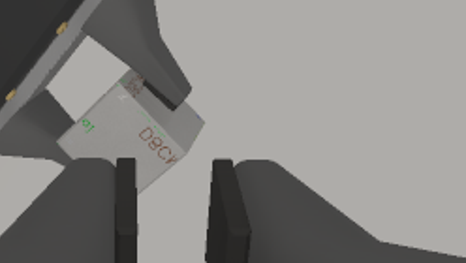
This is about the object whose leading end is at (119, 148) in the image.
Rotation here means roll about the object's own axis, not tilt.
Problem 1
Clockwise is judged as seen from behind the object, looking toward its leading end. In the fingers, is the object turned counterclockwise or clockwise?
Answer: counterclockwise
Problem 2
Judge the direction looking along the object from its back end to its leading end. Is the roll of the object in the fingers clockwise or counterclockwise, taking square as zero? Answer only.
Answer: counterclockwise
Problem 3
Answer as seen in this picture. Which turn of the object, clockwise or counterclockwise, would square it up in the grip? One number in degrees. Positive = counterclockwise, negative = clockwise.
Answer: 5
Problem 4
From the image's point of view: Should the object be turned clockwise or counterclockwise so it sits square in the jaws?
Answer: counterclockwise
